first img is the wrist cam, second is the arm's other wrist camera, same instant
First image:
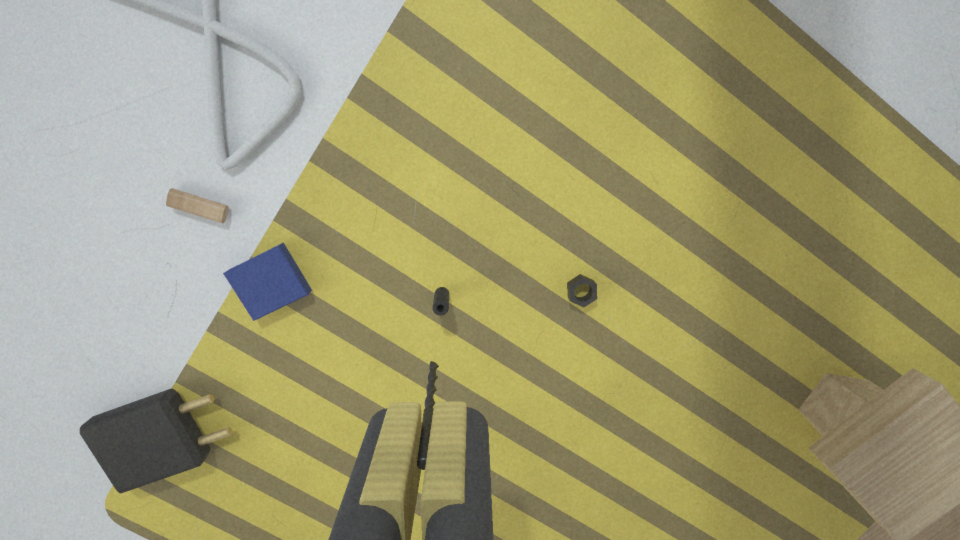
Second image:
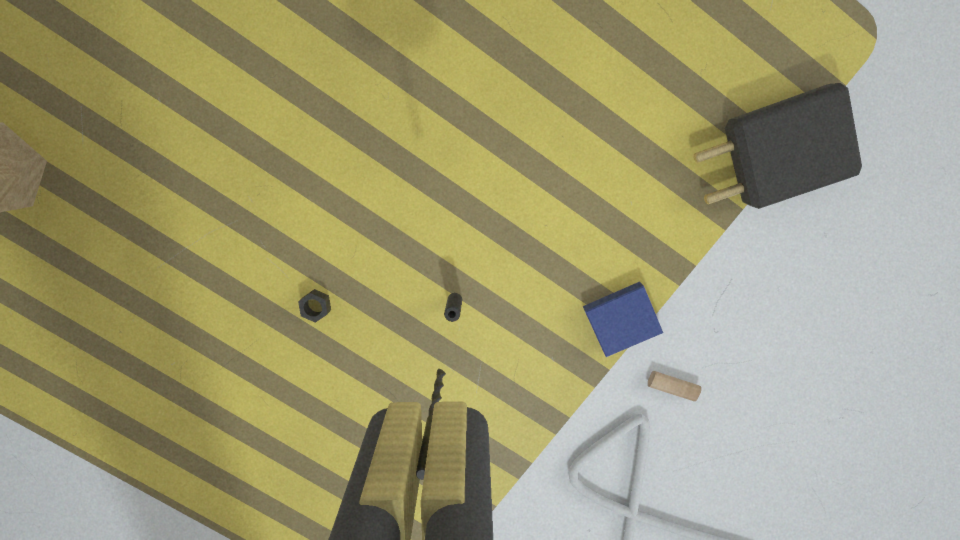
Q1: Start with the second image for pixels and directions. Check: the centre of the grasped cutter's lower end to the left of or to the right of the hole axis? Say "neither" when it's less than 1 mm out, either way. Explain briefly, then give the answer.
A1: Leading end at [441, 371], hole at [452, 314]
Gap along the axis ≈ 57.0 mm
Pushed straight in, it lands at [452, 314]
Its miss has a component of 0.2 px right
Scale that way ≈ 2.26 px/mm
Offset = 0.2 / 2.26 = 0.1 mm
Answer: neither
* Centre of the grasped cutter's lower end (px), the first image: [434, 364]
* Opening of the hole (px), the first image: [440, 308]
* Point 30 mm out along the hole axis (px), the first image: [437, 334]
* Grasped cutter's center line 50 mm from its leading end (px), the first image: [425, 449]
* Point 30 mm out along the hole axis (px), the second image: [447, 340]
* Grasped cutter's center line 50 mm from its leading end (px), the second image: [425, 459]
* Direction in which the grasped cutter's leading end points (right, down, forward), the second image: [0.02, -0.27, 0.96]
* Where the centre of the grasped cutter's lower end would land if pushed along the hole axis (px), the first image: [440, 308]
